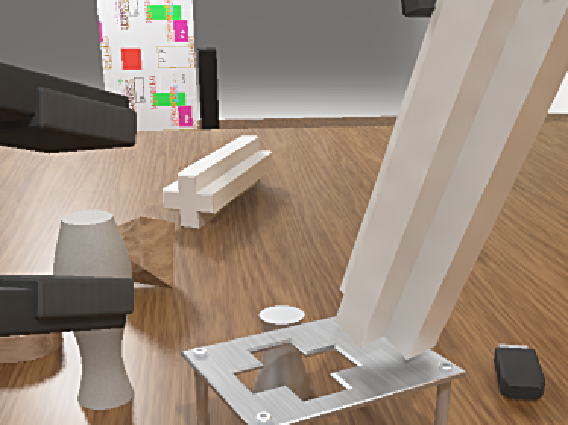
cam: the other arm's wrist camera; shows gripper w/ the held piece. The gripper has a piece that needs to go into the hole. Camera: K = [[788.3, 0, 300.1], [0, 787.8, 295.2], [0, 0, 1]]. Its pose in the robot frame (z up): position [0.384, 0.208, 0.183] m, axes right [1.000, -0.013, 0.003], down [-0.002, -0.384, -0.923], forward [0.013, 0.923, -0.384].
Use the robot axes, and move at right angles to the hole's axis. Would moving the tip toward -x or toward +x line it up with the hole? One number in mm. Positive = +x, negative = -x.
-35.5
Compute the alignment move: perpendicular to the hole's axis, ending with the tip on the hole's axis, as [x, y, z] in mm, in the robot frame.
[-35.5, -20.4, 0.0]
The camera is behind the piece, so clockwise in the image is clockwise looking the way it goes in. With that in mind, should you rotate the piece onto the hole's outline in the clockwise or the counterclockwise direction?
Rotate it in the clockwise direction.
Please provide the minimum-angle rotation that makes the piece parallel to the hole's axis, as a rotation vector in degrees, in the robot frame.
[-21, -12, 0]
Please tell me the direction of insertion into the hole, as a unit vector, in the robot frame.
[0.00, 0.00, -1.00]
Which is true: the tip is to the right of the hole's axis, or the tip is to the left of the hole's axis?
right
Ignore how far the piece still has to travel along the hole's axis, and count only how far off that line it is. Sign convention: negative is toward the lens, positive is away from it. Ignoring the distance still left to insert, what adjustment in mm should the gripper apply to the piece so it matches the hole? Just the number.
-22.9
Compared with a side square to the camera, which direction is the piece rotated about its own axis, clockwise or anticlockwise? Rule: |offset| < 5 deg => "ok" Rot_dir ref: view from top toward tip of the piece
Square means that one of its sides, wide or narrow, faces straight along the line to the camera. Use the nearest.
clockwise
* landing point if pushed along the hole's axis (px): [384, 343]
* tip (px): [385, 319]
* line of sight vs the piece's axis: 48 deg
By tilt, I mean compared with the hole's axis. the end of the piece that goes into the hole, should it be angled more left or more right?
right
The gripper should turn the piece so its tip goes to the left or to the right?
So the tip goes to the right.
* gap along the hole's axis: 10.7 mm
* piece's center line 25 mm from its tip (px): [404, 273]
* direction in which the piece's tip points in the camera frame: [-0.21, 0.71, 0.68]
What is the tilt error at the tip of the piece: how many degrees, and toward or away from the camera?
20° away from the camera
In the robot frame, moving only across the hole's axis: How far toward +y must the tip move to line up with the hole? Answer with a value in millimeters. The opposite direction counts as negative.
-20.4
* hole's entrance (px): [296, 367]
